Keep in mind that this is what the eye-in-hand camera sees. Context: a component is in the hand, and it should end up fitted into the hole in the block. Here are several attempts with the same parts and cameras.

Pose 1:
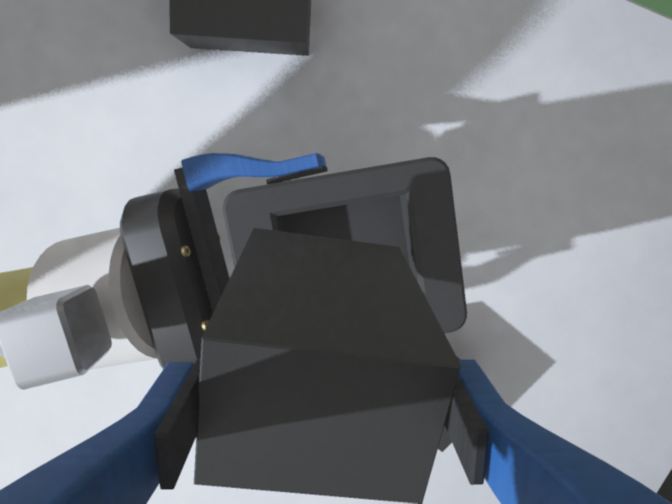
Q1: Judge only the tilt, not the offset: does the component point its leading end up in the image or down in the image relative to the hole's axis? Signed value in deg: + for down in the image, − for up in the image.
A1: -10

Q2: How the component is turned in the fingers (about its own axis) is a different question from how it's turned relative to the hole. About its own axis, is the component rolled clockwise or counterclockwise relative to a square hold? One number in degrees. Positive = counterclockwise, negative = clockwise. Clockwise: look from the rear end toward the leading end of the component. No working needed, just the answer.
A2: -8

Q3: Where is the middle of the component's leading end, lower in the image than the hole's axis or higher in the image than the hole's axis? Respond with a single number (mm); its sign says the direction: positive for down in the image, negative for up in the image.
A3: 5.2

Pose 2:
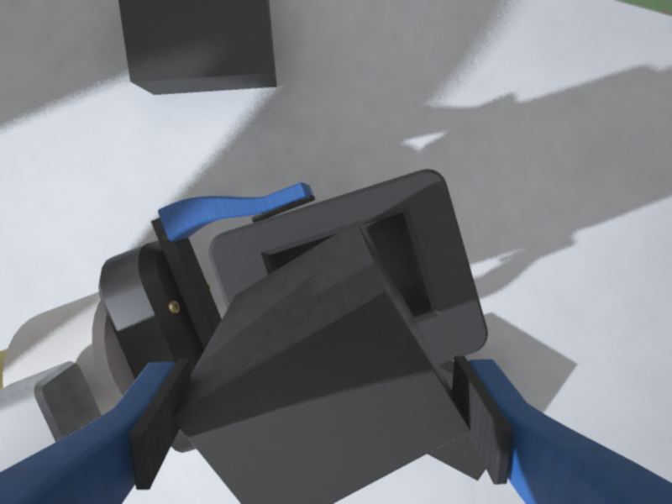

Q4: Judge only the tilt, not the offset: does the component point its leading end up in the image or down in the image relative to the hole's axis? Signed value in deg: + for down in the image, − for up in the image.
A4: -8

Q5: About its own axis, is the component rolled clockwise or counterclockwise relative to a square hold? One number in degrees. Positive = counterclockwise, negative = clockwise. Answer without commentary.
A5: 32

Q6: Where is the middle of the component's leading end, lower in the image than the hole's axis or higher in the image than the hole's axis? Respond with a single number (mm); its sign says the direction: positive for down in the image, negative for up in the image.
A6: 3.0

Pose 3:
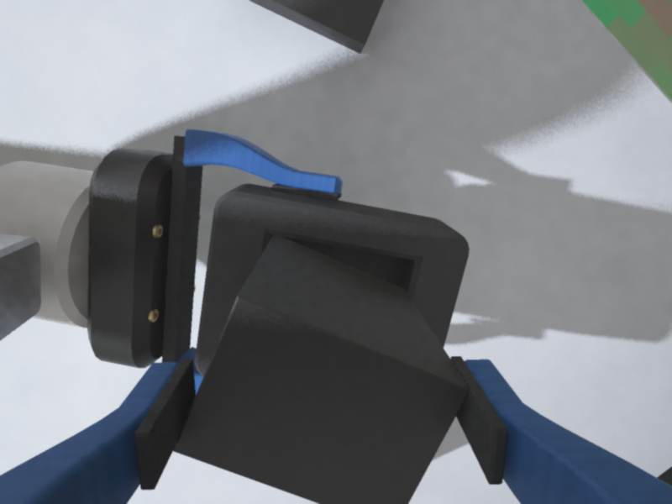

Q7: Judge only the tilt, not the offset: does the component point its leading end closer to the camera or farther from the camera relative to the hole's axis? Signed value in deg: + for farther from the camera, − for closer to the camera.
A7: 2

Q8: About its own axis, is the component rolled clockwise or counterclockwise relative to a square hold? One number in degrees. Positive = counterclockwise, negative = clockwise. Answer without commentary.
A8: -24

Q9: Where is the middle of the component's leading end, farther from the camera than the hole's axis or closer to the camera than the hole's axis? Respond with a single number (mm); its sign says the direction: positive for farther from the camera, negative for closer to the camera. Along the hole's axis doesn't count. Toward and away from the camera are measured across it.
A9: -1.5

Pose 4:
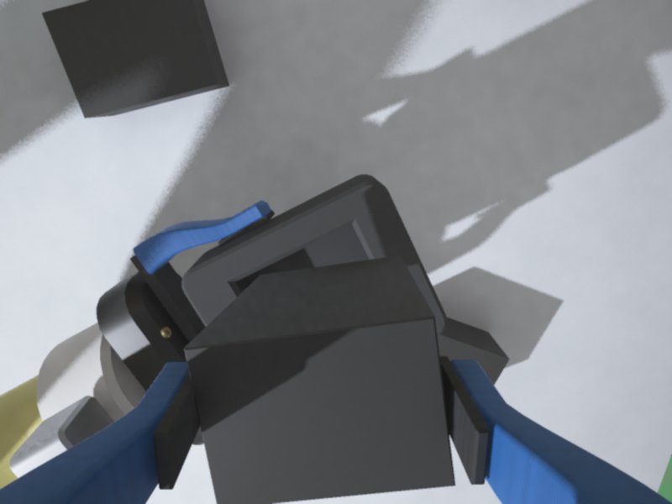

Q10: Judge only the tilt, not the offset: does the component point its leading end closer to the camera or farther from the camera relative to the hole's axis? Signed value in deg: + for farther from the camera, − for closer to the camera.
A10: 6

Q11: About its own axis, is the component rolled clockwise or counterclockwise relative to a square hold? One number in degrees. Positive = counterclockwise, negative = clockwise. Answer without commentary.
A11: 9

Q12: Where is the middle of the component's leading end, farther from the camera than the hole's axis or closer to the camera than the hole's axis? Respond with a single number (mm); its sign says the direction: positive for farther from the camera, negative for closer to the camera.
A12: -4.2

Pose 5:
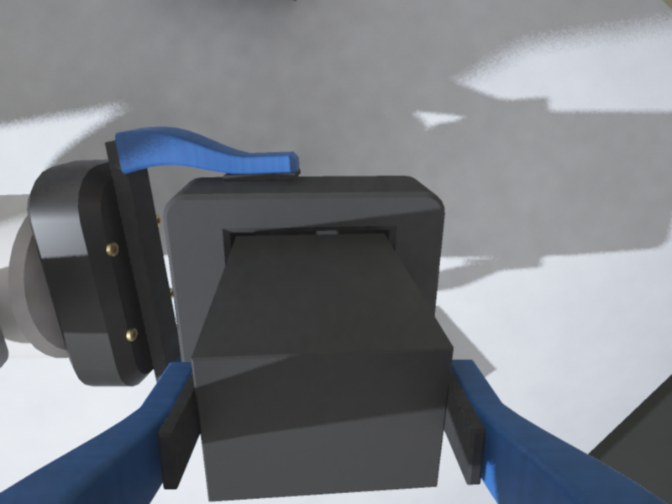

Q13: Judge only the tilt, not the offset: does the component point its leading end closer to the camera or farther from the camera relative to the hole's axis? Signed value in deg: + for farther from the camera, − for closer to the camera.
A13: 0

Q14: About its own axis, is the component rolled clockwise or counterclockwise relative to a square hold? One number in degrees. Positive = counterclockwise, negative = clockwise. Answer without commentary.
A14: 0

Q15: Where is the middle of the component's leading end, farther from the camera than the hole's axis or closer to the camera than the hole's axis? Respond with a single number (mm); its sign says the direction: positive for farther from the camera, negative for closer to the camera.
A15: -2.5

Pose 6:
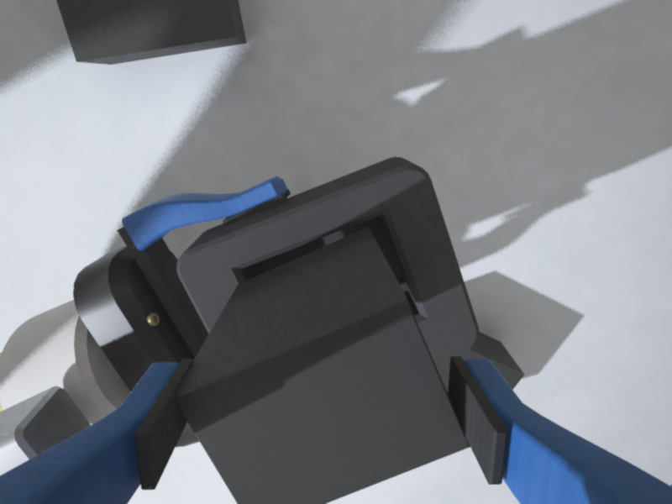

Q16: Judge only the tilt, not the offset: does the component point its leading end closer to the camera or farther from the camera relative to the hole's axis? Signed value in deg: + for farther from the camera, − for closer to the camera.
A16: 3

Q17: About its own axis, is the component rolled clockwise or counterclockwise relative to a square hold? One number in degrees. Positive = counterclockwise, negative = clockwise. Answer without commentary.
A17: 24

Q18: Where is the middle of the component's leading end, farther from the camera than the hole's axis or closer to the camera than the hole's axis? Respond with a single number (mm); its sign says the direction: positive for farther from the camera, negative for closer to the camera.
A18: 0.5

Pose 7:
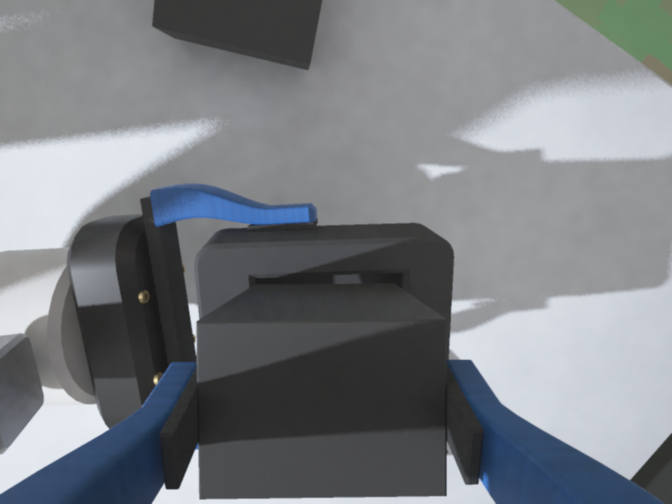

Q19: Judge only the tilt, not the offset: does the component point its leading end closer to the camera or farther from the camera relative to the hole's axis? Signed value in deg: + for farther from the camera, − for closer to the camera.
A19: 13

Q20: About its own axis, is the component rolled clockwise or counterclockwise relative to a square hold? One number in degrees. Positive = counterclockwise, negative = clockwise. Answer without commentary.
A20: 0

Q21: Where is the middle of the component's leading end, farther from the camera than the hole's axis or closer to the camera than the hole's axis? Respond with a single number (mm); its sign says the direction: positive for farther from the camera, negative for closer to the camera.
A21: -2.2
